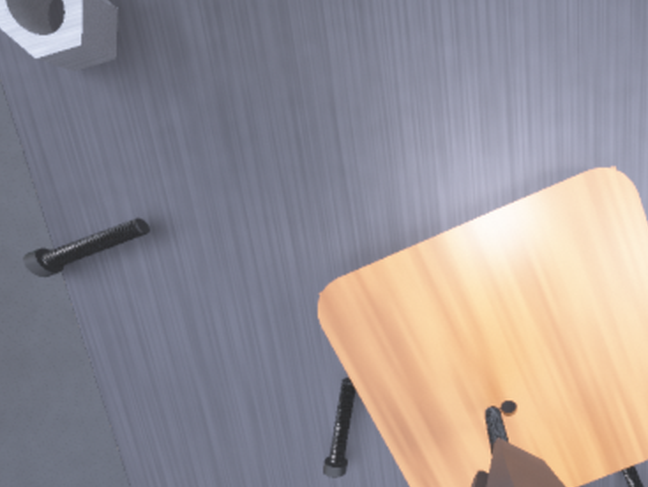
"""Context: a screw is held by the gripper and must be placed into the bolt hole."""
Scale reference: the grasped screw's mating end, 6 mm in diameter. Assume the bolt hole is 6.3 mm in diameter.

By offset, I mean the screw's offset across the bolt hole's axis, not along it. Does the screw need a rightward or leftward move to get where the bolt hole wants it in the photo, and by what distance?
Rightward, 5.8 mm

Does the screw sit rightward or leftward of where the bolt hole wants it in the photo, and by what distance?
Leftward, 5.8 mm

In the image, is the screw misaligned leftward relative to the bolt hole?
Yes

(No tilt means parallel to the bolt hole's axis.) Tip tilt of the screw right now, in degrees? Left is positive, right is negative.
+6°

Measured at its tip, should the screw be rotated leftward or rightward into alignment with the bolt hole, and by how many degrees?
Rightward, 6°

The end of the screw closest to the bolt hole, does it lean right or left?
It leans left.

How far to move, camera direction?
1.4 mm away from the camera.

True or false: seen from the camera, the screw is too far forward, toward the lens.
True

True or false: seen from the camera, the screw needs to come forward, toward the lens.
False
